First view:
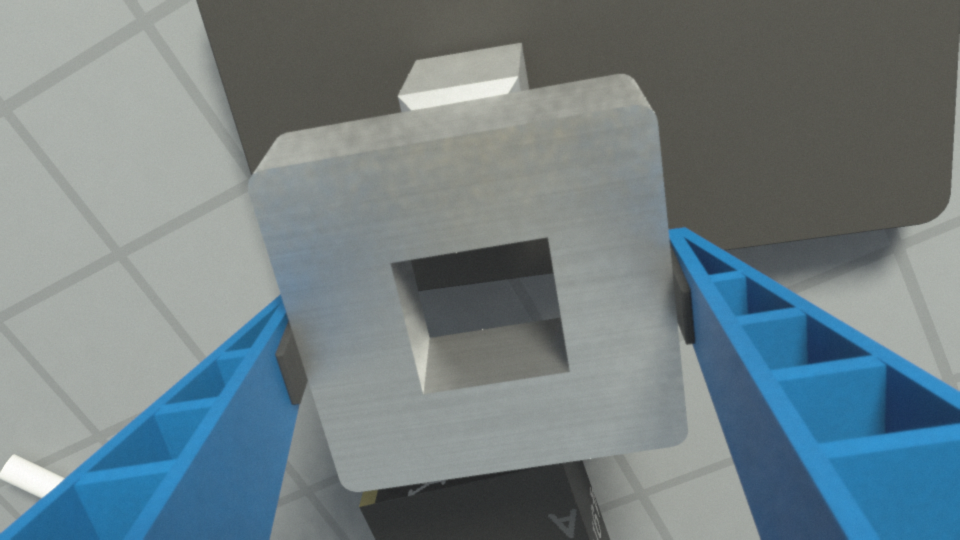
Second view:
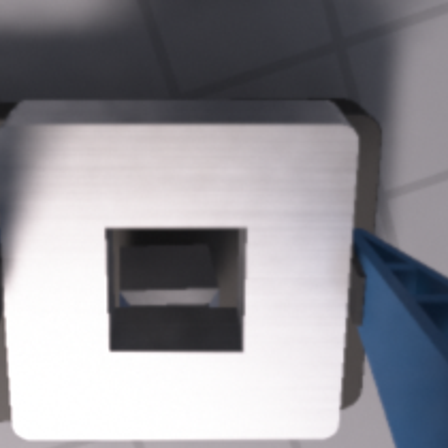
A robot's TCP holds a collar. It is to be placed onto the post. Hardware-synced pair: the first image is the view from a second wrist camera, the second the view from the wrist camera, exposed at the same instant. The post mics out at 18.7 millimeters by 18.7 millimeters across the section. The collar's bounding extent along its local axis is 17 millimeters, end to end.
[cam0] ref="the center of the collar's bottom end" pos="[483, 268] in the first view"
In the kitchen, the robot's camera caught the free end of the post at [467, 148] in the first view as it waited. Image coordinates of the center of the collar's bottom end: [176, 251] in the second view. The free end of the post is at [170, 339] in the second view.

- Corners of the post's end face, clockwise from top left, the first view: [411, 110], [506, 94], [522, 185], [431, 198]
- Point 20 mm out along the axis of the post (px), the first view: [456, 198]
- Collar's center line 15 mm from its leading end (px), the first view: [482, 313]
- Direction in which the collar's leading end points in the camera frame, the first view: [0.00, -0.44, 0.90]
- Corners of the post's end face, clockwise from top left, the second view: [130, 305], [209, 303], [208, 372], [131, 375]
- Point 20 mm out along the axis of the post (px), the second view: [176, 397]
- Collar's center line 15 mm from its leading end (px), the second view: [176, 287]
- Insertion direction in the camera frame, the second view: [-0.06, -0.33, 0.94]
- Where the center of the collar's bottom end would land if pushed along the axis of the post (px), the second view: [174, 244]
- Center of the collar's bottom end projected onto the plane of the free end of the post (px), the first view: [484, 259]
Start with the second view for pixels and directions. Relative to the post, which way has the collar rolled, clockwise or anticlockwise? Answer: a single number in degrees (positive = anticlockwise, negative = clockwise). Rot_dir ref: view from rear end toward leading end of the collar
0
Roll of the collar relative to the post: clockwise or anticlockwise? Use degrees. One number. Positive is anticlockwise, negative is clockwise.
0
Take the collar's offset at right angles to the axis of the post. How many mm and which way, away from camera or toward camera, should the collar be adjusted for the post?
19.0 mm away from the camera.
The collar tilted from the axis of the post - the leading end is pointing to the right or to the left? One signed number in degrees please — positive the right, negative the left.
4
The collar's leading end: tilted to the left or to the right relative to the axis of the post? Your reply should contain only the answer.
Right
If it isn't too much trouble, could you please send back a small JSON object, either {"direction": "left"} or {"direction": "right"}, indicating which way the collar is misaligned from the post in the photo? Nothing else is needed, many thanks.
{"direction": "right"}
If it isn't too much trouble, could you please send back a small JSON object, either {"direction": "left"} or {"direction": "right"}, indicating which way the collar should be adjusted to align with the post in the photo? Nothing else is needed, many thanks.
{"direction": "left"}
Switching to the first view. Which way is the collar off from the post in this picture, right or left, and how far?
Right, 5.6 mm
